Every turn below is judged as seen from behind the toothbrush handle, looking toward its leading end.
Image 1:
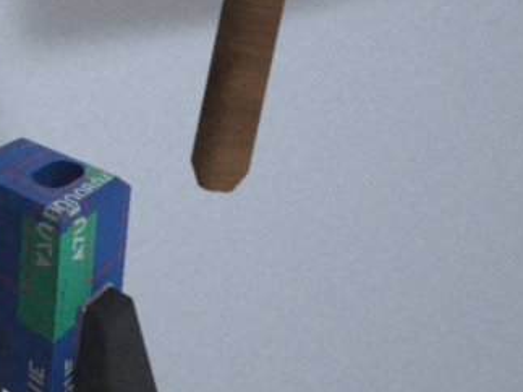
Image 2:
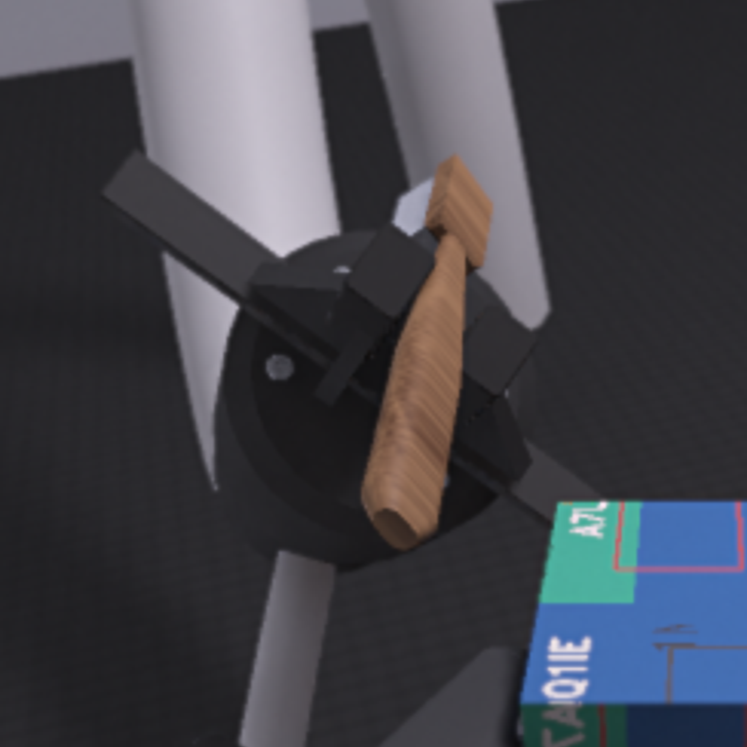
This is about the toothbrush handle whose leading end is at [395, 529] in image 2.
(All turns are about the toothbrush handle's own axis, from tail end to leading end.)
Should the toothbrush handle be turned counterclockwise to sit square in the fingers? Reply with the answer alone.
no
